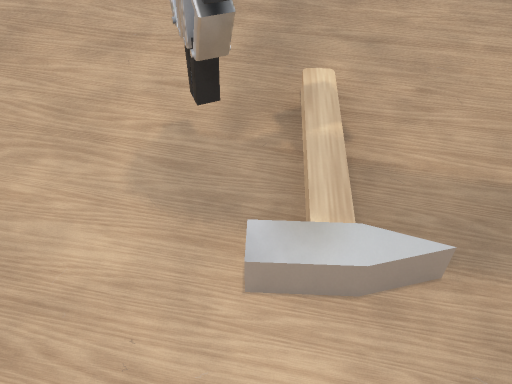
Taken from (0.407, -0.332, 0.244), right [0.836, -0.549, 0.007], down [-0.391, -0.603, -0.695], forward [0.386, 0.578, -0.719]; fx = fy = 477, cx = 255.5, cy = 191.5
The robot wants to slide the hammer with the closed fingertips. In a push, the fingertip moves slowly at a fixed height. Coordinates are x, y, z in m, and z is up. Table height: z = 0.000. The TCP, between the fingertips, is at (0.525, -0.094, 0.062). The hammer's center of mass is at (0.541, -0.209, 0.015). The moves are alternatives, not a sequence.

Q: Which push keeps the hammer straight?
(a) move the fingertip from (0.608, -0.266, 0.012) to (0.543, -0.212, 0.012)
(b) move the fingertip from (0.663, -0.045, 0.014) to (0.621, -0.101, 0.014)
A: (b)
